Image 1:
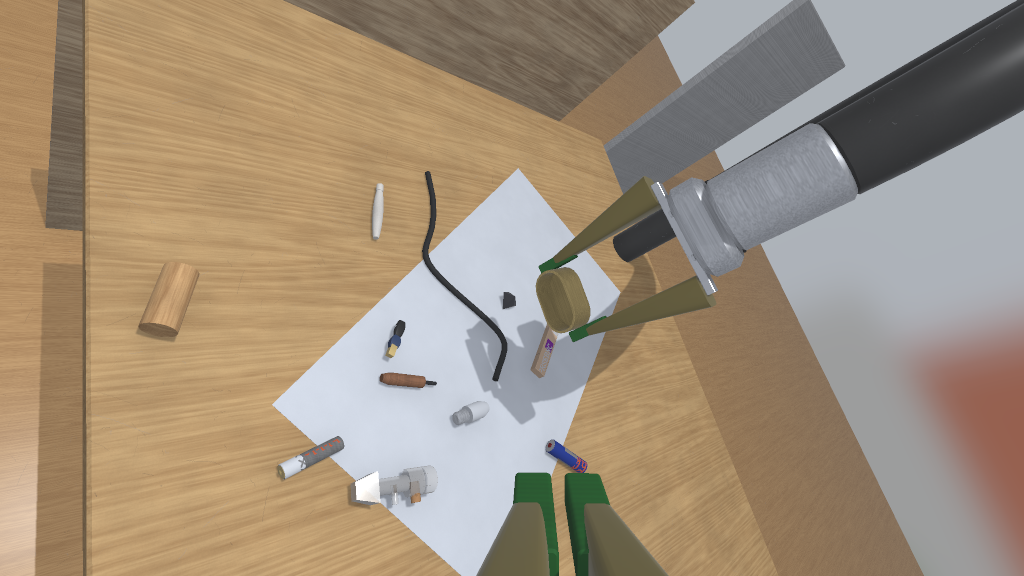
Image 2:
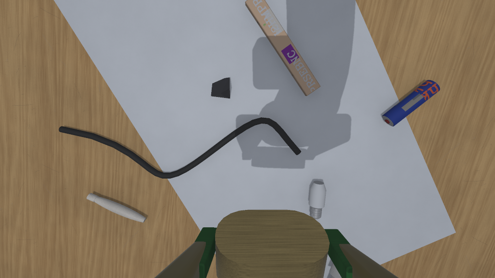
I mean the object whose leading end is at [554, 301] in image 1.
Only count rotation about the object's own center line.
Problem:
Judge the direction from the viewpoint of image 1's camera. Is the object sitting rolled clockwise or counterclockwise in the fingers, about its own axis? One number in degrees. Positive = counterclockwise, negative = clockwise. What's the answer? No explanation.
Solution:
-4.2

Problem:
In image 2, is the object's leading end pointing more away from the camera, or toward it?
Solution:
away
